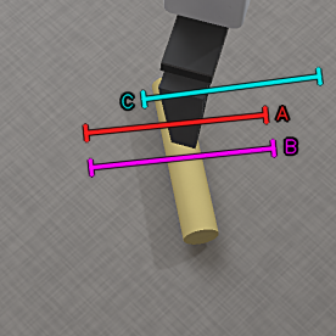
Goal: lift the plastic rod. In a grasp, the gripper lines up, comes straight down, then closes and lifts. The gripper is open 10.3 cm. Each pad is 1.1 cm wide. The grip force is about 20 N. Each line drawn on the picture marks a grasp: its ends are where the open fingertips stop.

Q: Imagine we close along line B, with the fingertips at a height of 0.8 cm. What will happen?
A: It's held firmly, and lifts cleanly.
